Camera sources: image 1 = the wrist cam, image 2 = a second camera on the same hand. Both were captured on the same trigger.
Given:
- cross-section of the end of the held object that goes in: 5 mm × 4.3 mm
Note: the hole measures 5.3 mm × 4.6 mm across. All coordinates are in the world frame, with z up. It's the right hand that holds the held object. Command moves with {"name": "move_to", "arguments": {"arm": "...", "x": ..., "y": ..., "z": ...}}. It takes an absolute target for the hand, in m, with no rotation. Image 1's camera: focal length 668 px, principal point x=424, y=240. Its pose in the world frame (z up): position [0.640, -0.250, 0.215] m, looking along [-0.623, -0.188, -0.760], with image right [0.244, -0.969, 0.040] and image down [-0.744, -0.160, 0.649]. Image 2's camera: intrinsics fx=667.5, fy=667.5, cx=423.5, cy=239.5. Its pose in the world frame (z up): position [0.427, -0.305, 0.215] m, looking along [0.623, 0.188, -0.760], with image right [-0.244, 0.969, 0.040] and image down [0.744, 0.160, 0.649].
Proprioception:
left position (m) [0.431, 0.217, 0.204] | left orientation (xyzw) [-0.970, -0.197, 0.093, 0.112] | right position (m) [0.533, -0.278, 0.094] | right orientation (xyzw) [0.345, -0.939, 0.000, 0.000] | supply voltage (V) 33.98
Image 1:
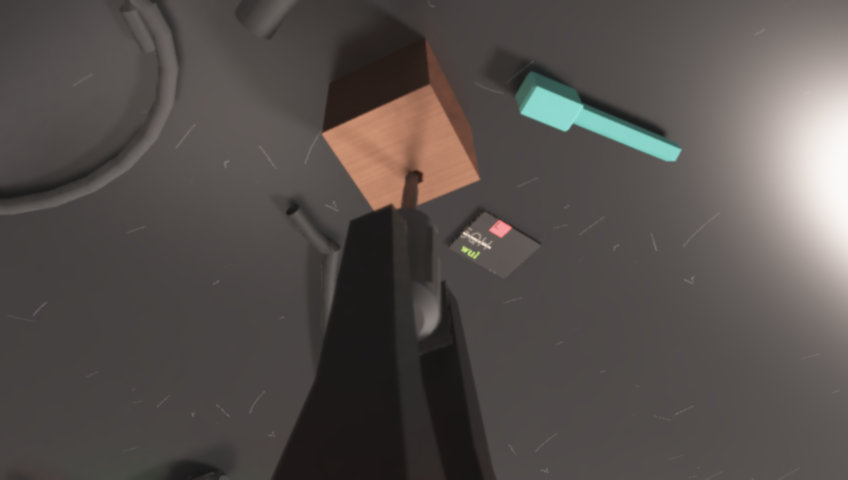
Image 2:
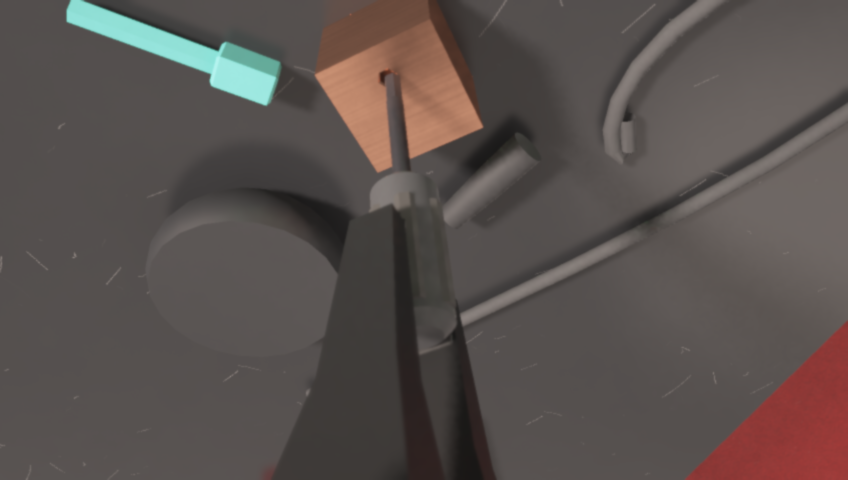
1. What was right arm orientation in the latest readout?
[0.345, -0.939, 0.000, 0.000]
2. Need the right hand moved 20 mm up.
{"name": "move_to", "arguments": {"arm": "right", "x": 0.533, "y": -0.278, "z": 0.114}}
